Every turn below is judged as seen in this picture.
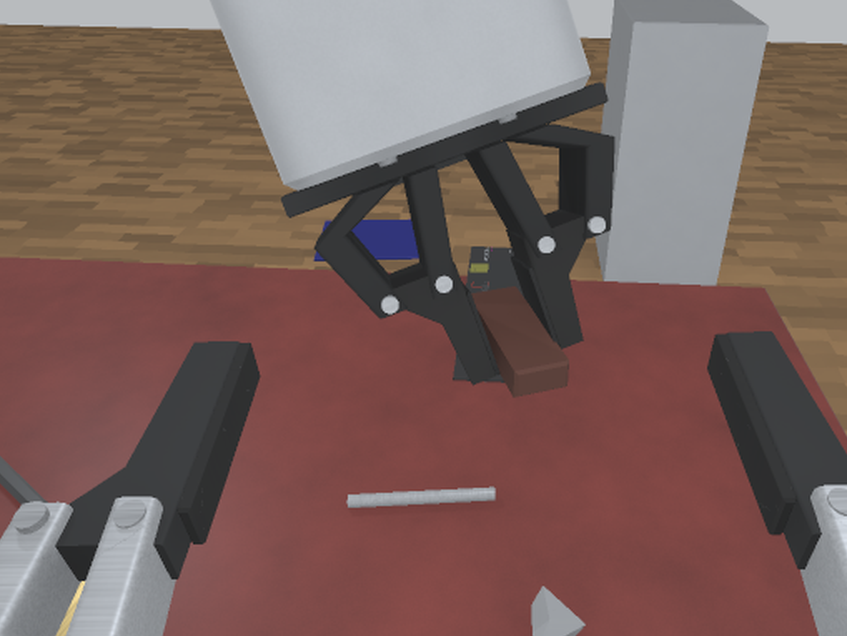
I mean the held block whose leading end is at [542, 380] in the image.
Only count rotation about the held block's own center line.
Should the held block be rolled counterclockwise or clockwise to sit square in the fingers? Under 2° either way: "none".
counterclockwise
